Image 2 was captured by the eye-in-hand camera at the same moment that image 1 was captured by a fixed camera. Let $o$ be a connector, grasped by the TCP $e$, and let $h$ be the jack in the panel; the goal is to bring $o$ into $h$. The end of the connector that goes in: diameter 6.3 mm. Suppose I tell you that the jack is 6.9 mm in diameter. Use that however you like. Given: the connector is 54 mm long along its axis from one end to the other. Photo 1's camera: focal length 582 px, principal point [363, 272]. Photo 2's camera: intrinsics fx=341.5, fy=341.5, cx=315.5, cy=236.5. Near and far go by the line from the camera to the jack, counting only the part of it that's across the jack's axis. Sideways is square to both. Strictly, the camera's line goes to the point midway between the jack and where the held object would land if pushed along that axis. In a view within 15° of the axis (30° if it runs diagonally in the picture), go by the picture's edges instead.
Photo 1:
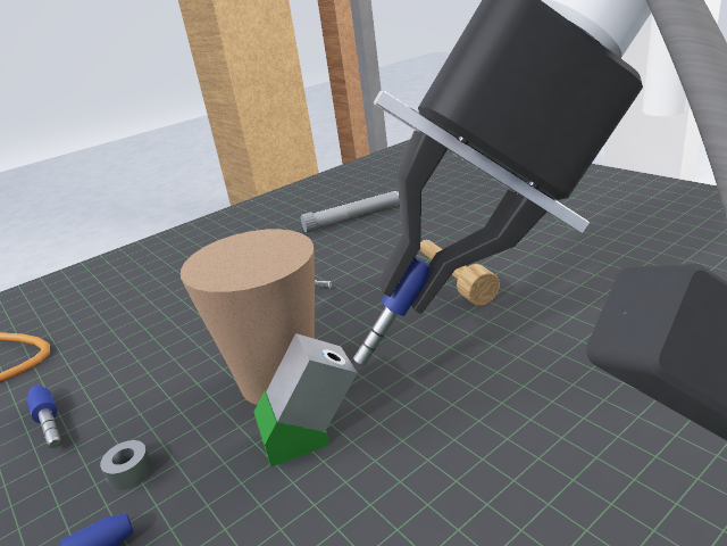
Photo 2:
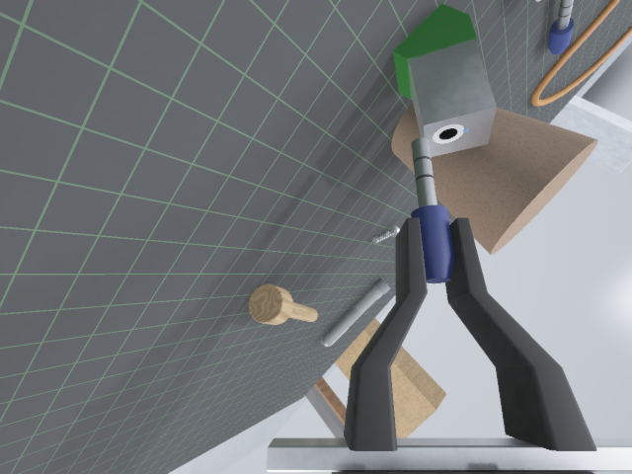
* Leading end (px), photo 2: [419, 140]
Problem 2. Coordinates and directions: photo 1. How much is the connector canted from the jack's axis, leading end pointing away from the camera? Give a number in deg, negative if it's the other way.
-1.2
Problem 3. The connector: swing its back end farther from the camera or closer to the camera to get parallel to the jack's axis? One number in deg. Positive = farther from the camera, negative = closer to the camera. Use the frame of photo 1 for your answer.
-1.2
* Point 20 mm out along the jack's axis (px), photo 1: [354, 319]
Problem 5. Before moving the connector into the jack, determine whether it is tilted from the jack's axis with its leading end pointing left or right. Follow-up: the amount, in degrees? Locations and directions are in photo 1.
Left, 3.8°
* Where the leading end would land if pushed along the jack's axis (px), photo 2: [418, 136]
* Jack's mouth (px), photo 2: [448, 134]
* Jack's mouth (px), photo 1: [334, 357]
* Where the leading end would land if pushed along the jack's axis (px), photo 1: [356, 366]
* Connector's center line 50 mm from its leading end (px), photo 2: [436, 268]
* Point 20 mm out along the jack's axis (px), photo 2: [459, 179]
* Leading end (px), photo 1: [358, 362]
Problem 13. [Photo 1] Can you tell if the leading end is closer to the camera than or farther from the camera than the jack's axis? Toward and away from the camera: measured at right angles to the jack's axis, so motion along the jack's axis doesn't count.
Farther
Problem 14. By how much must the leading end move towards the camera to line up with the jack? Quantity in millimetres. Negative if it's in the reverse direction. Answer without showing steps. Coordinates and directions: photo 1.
3.2
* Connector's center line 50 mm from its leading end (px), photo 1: [417, 270]
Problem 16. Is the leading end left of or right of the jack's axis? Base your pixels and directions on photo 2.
Left
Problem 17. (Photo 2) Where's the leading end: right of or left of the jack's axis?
Left
